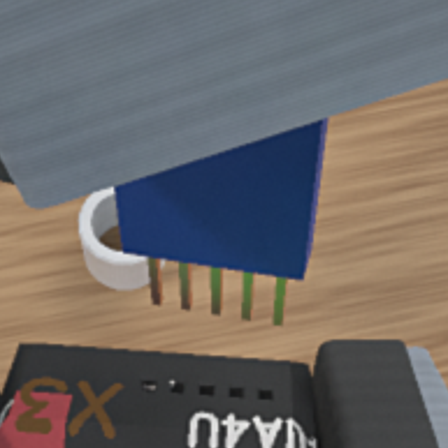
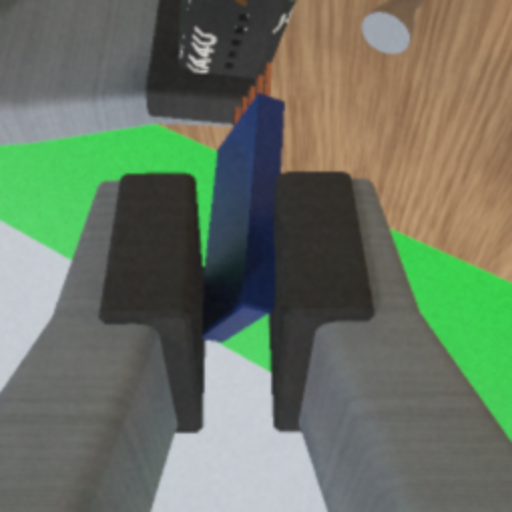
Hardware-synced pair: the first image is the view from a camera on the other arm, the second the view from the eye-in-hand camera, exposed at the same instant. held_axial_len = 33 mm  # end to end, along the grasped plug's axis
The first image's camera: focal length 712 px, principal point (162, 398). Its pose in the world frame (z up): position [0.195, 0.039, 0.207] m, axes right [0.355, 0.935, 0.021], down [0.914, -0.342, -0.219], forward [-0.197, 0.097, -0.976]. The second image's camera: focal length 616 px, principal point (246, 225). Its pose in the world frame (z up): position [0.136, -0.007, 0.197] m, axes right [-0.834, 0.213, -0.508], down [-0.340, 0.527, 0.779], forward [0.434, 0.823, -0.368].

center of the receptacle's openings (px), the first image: (206, 389)
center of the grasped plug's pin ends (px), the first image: (216, 311)
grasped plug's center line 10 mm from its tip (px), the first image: (216, 211)
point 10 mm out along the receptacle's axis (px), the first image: (213, 297)
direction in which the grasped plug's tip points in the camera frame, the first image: [0.06, 0.62, 0.78]
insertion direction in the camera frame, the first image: [-0.01, 0.70, 0.72]
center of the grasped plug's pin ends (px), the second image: (252, 88)
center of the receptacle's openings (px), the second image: (236, 43)
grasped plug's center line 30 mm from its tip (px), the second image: (234, 299)
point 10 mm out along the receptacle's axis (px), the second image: (236, 105)
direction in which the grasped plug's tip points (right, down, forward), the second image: [0.07, -0.89, 0.46]
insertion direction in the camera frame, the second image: [-0.01, -0.92, 0.38]
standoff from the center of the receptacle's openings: 7 mm
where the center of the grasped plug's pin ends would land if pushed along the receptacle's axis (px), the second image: (251, 46)
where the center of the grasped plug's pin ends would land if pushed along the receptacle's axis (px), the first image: (212, 372)
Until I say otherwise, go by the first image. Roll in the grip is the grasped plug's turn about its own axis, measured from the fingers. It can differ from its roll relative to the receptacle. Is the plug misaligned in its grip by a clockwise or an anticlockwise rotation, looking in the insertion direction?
Clockwise
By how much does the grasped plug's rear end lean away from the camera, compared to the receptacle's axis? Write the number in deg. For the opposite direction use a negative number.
-5.8
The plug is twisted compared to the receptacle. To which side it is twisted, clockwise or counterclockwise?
Clockwise
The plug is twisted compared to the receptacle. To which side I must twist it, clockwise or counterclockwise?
Counterclockwise
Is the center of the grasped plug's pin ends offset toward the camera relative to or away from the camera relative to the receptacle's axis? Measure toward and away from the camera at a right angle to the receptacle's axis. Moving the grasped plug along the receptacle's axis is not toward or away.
away
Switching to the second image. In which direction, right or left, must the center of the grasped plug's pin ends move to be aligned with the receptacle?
left
